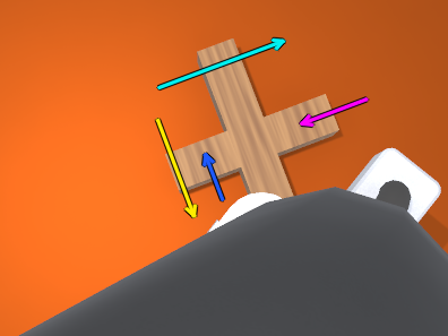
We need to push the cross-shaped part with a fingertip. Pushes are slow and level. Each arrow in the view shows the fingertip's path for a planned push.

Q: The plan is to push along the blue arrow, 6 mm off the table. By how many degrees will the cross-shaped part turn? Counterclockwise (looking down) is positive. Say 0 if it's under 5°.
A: -20
